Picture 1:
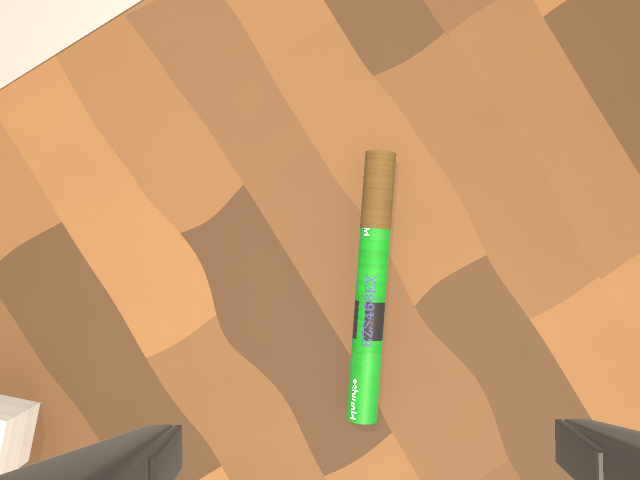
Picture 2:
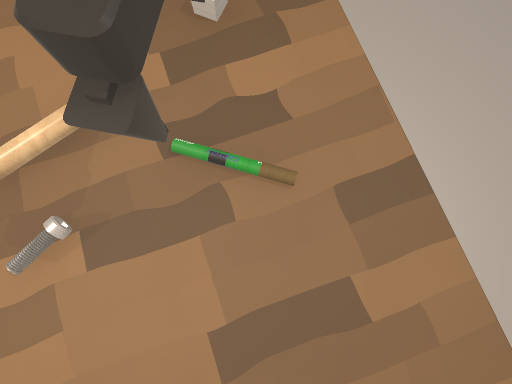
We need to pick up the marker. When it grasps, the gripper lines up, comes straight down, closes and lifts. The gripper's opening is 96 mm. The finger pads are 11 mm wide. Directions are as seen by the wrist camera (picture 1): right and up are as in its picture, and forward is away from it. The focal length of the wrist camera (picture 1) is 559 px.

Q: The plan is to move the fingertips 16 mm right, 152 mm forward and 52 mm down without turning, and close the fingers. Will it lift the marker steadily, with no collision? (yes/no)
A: no

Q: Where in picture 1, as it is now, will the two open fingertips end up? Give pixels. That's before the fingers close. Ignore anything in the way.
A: [282, 438] and [464, 435]

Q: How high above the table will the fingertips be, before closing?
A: 4 mm
